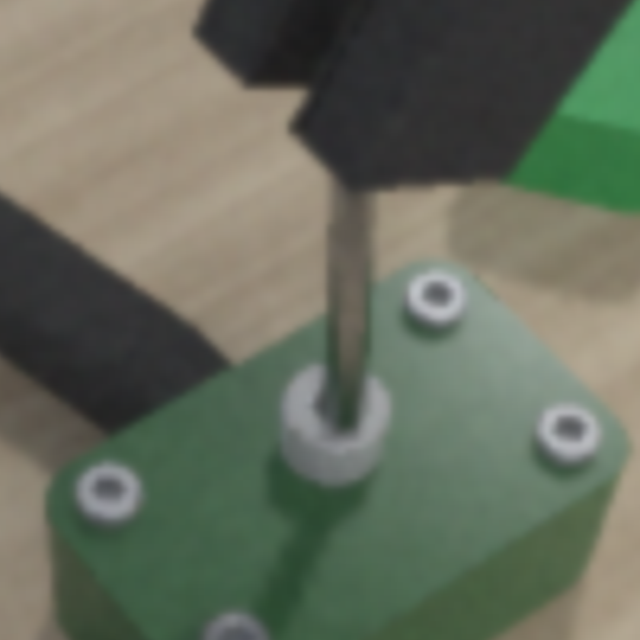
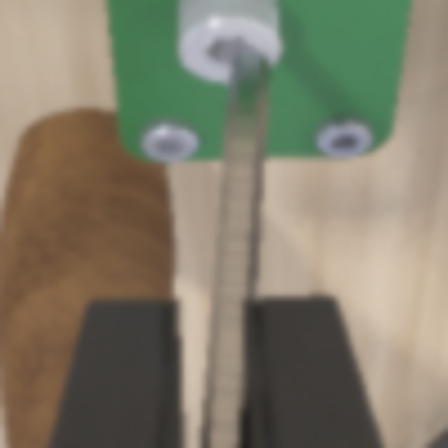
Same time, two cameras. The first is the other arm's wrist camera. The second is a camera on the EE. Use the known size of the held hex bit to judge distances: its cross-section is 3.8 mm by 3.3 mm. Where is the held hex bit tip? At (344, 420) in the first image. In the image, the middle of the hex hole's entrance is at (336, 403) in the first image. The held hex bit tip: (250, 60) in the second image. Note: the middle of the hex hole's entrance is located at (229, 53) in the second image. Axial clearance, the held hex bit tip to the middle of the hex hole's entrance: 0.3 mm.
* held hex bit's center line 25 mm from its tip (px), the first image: (352, 212)
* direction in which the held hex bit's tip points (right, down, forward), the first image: [0.05, 0.56, 0.83]
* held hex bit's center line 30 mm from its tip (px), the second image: (230, 352)
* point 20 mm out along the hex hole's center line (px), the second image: (237, 237)
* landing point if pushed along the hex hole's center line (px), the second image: (250, 57)
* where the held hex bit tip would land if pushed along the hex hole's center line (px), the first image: (344, 422)
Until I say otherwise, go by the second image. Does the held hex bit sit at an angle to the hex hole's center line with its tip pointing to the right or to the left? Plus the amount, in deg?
right, 6°
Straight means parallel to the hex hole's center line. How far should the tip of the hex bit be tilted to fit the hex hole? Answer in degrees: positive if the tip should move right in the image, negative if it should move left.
-6°
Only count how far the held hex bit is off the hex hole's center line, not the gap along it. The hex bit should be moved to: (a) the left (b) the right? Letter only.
a
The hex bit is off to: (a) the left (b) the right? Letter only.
b
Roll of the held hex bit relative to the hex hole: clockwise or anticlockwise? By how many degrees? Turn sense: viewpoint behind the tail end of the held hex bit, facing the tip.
Unclear from this view: probably between 32° clockwise and 6° anticlockwise. A closer look or another angle would help.
